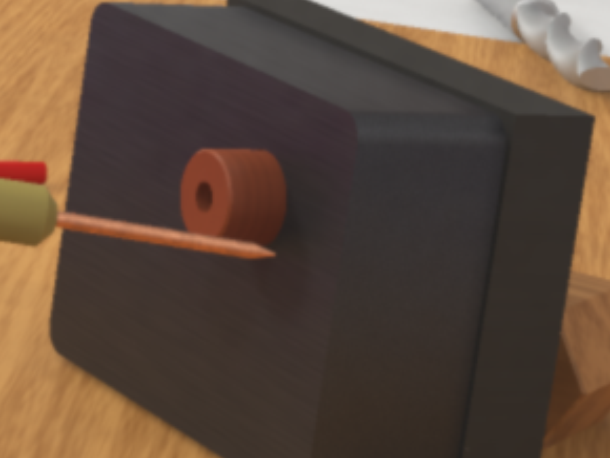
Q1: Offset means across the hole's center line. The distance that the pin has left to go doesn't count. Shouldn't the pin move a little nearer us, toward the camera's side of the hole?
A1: No
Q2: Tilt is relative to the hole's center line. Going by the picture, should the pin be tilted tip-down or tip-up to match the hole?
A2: tip-up
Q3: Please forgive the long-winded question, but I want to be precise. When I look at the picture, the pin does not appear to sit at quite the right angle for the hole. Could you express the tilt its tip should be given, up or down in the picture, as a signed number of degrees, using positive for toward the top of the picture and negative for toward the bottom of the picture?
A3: +8.5°
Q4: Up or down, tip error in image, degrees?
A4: Down 8.5°
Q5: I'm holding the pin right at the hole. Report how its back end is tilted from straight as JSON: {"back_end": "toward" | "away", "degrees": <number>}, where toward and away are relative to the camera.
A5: {"back_end": "away", "degrees": 14.8}
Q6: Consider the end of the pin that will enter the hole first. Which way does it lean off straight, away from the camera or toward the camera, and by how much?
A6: Toward the camera, 14.8°
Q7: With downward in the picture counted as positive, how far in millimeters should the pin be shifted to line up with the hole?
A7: -8.1 mm
